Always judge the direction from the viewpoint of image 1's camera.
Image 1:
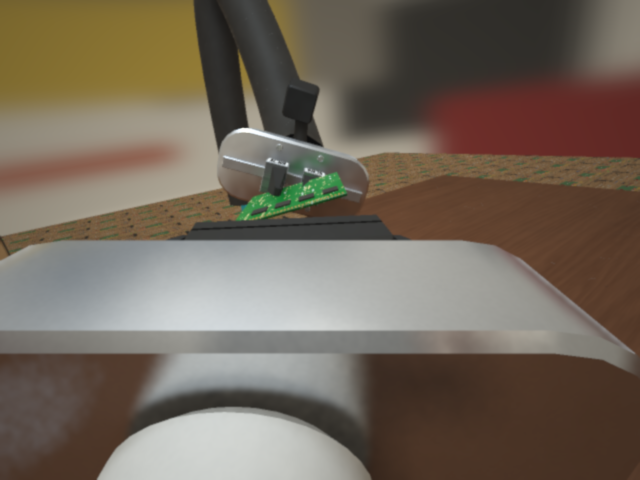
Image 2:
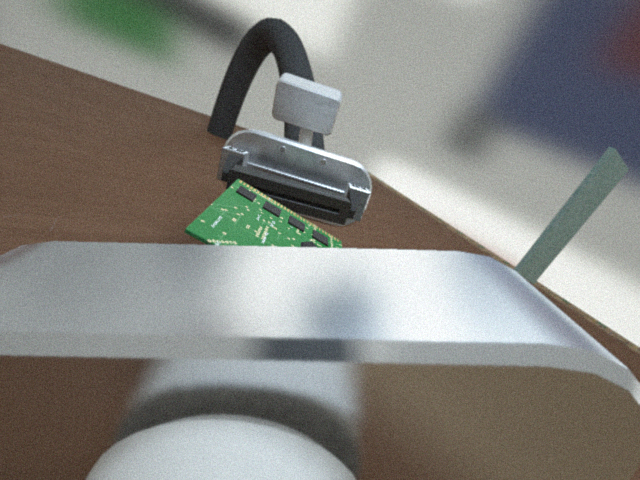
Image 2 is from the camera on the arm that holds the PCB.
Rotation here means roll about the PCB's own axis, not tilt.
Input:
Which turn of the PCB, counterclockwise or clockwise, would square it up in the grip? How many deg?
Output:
Clockwise, 31 deg
